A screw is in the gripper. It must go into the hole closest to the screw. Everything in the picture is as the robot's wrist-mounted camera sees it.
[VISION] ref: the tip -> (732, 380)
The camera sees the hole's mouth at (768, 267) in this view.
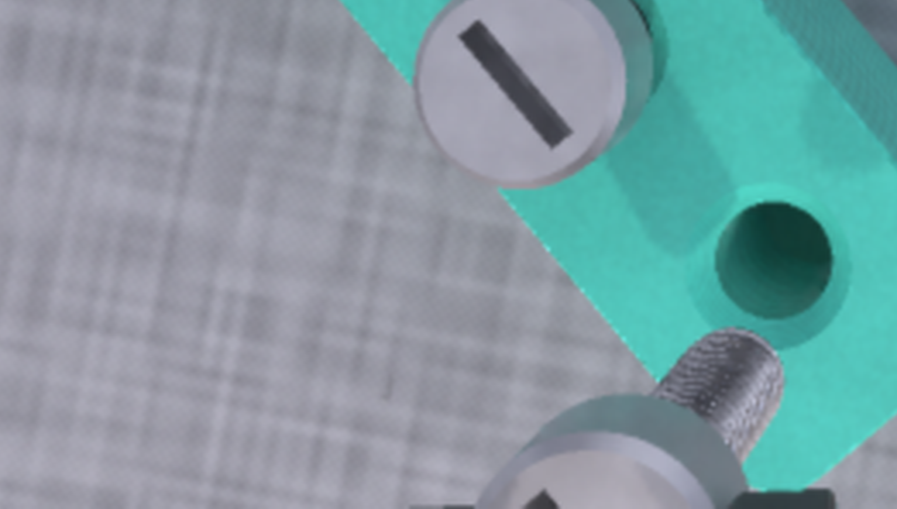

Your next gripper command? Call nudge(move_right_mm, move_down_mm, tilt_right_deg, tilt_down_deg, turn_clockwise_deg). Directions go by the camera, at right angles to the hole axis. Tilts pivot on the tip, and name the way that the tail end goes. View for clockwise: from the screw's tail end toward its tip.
nudge(0.2, -5.4, -1, 0, 0)
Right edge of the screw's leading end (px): (785, 380)
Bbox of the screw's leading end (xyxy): [679, 327, 785, 433]
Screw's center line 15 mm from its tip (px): (675, 456)
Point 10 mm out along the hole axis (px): (735, 305)
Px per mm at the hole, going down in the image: 13.0
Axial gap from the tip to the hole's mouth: 10 mm
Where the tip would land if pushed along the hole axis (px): (766, 336)
